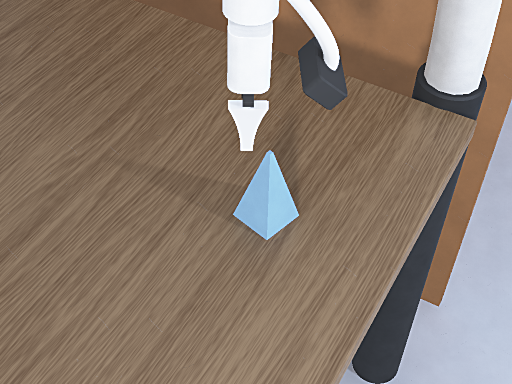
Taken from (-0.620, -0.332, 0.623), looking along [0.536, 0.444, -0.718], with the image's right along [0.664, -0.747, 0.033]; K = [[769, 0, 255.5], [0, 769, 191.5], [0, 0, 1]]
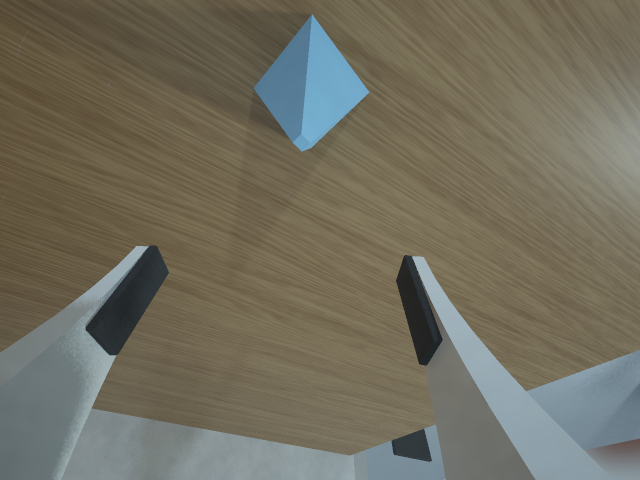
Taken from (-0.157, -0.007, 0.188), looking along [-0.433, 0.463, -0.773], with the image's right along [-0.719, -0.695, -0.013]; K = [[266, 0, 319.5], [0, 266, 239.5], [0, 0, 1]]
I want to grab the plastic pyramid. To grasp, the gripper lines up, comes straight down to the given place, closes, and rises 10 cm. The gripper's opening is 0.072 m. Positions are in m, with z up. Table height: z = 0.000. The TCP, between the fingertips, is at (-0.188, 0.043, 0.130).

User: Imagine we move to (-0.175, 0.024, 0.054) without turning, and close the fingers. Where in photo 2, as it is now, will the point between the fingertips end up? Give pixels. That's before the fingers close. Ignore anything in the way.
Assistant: (306, 116)

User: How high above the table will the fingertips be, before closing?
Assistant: 0.054 m

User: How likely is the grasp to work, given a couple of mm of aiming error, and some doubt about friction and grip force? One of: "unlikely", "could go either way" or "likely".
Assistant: likely
